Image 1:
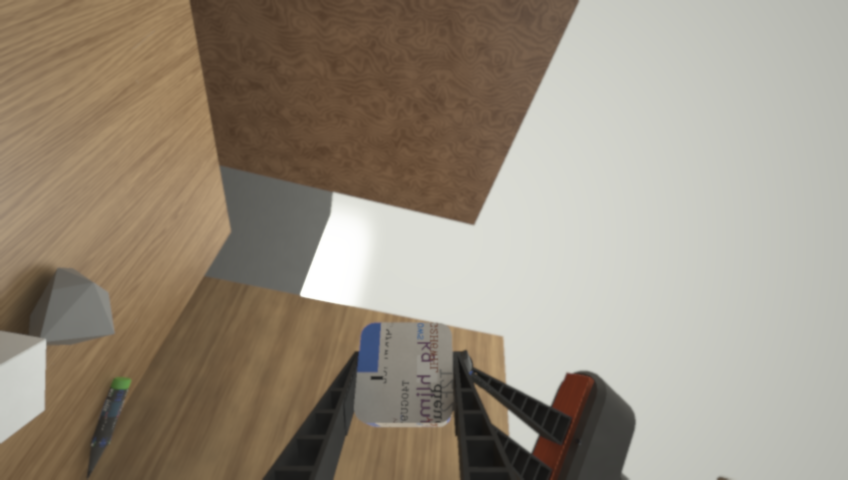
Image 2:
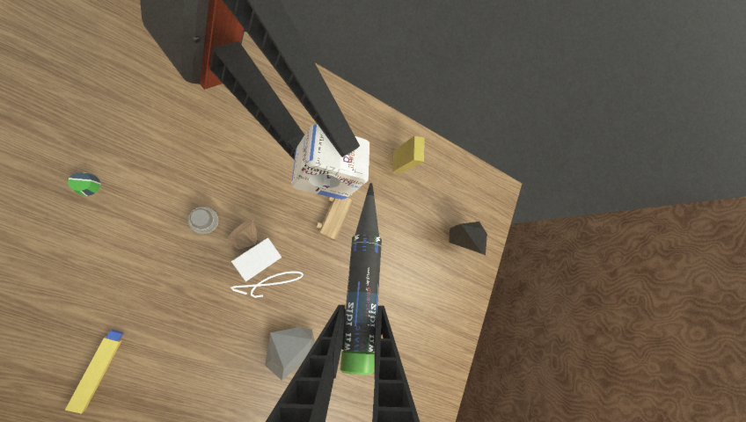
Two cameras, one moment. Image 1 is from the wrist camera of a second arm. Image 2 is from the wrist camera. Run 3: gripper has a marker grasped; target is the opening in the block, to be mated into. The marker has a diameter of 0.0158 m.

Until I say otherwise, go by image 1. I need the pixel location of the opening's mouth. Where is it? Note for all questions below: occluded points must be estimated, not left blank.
(413, 388)
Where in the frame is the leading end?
(465, 351)
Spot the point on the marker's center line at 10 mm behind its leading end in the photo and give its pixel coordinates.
(463, 355)
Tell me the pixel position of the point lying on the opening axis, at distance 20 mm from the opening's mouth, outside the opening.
(415, 394)
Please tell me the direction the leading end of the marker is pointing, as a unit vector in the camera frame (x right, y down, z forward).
[0.03, -0.50, -0.87]
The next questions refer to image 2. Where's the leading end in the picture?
(371, 183)
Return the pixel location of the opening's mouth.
(324, 181)
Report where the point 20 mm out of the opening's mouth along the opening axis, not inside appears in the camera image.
(321, 212)
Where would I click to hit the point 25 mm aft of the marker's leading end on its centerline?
(367, 226)
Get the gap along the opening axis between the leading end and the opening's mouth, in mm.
7.0
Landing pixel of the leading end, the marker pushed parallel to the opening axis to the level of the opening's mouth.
(371, 172)
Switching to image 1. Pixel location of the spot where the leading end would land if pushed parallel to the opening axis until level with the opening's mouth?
(466, 347)
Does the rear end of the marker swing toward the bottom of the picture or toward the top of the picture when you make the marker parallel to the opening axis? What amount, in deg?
1° up
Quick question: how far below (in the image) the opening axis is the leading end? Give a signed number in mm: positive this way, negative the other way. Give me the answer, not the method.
-18.6
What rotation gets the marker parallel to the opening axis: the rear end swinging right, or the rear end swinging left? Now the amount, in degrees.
3° right
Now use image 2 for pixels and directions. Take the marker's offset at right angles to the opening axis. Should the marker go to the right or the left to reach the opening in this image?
The left
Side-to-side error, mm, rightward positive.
27.0 mm
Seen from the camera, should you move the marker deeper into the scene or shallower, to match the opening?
Deeper
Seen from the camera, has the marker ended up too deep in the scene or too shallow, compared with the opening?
Too shallow
